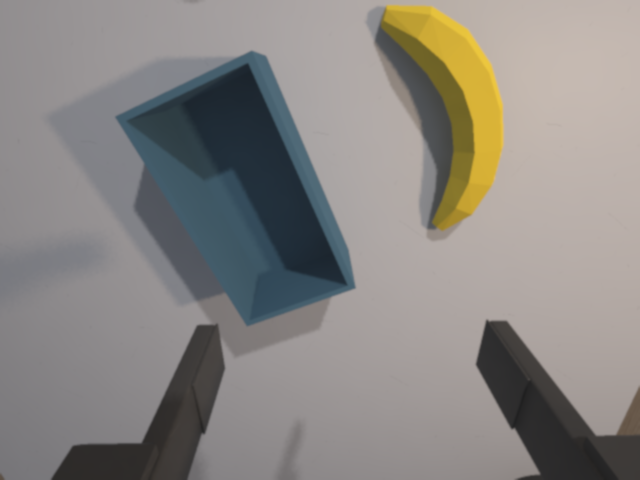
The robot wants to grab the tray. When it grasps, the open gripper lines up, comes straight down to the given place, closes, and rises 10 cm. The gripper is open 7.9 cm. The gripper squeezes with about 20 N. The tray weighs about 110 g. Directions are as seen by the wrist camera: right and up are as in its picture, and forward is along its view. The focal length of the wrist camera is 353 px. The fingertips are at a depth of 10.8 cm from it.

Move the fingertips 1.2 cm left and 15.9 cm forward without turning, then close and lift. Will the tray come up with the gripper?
No.

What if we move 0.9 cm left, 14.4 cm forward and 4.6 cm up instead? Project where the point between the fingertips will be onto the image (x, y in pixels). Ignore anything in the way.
(320, 219)

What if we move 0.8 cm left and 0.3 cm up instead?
(326, 334)

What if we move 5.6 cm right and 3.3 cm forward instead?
(485, 320)

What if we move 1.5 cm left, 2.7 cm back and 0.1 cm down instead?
(297, 385)

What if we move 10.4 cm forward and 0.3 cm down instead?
(336, 298)

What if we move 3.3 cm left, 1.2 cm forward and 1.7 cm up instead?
(249, 285)

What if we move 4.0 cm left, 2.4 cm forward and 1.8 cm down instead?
(238, 375)

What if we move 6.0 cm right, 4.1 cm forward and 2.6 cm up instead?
(484, 254)
